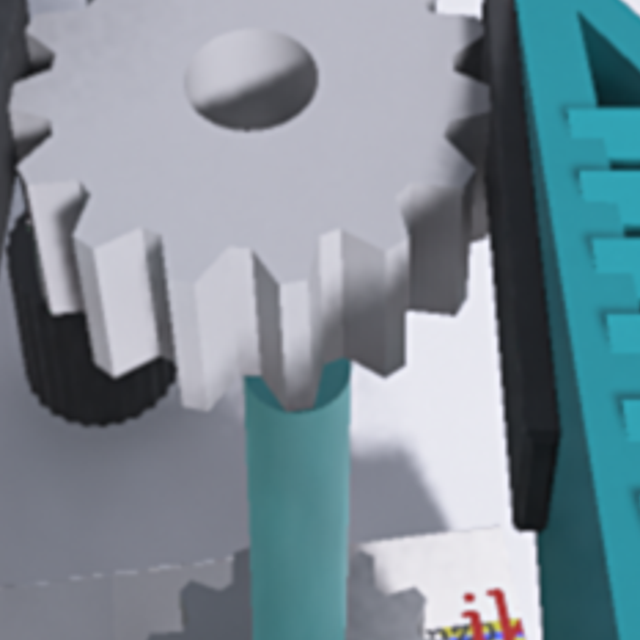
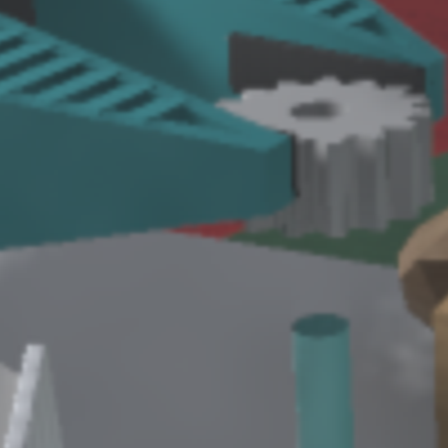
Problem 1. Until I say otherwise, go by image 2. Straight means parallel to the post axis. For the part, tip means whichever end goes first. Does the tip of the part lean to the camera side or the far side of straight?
It leans to the camera side, by 2°.
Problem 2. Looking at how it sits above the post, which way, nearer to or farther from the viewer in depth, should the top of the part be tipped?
Toward the viewer
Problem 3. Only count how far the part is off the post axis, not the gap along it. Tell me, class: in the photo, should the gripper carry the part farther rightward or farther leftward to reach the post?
It should carry it farther leftward.
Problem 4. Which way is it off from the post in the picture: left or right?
Right
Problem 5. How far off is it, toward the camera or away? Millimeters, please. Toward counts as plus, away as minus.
-1.9 mm
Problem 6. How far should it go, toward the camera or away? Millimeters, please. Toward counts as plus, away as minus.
+1.9 mm
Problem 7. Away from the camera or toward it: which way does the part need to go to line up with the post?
toward
